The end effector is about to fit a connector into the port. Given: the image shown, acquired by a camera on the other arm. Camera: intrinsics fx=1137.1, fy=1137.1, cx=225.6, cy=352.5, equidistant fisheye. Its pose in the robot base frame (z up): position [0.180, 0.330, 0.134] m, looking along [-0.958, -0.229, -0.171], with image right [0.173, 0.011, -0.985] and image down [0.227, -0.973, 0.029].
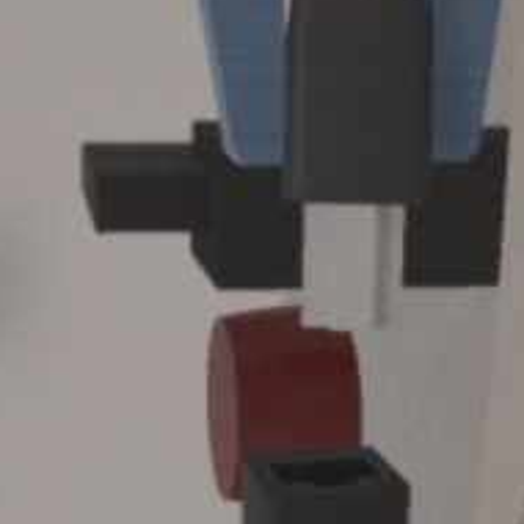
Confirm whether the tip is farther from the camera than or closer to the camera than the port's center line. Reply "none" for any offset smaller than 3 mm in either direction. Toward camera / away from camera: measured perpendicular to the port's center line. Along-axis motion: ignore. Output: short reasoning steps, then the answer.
Tip at [350, 322], port at [323, 470]
Gap along the axis ≈ 16.3 mm
Pushed straight in, it lands at [347, 449]
Its miss has a component of 20.8 px farther from the camera
Scale that way ≈ 2.64 px/mm
Offset = 20.8 / 2.64 = 7.9 mm
Answer: farther
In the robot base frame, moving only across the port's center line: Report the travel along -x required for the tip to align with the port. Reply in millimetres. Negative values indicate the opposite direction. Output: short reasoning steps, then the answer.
Move right ≈ -2.9 mm, along [0.27, 0.02, -0.96]
Move farther from the camera ≈ -7.9 mm, along [-0.96, 0.01, -0.27]
x: -2.9 × 0.27 + -7.9 × -0.96 = 6.8 mm
Answer: -6.8
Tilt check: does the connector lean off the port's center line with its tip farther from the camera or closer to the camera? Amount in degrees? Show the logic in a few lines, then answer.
If it were straight, the connector would be seen about 78° from end-on
It's seen about 79° from end-on
Its tail end leans 79 - 78 = 1° farther from the camera, so its tip points closer to the camera
Answer: 1° closer
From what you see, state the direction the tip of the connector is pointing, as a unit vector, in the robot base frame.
[0.00, -1.00, 0.00]
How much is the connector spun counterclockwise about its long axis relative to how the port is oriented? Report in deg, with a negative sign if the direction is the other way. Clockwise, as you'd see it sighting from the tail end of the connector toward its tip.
-15
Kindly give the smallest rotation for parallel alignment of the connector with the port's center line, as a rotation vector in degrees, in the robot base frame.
[1, 0, 0]
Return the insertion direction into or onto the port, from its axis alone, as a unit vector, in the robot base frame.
[0.00, -1.00, -0.02]
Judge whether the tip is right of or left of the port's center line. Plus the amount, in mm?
2.9 mm right
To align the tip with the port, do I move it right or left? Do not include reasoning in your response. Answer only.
left
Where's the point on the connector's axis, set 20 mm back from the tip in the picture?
[354, 158]
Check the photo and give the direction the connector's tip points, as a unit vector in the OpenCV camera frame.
[-0.01, 0.97, 0.23]
